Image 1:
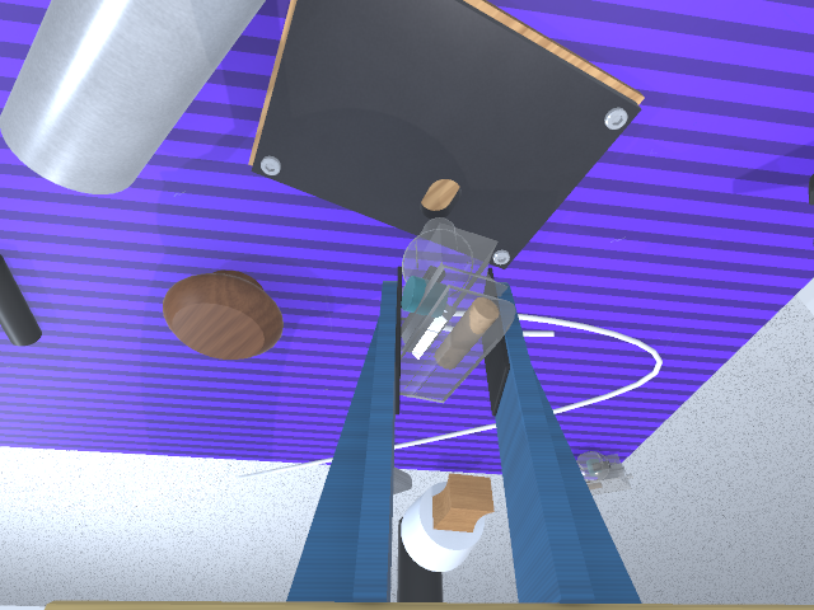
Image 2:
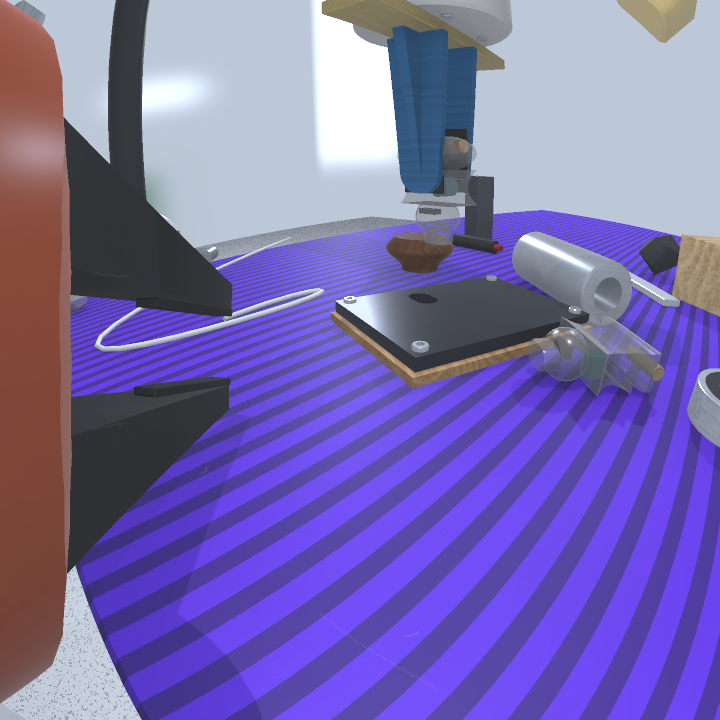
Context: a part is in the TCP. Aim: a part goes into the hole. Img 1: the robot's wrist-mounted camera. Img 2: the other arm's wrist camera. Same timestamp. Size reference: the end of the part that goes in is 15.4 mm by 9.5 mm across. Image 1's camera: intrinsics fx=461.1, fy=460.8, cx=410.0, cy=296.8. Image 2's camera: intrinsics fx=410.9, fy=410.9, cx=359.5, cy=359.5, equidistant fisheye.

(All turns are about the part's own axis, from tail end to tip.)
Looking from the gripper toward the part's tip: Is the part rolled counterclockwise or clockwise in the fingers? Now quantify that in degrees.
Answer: 21° clockwise
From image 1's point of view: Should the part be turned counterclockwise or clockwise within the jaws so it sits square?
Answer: Counterclockwise
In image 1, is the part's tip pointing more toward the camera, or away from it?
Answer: Away
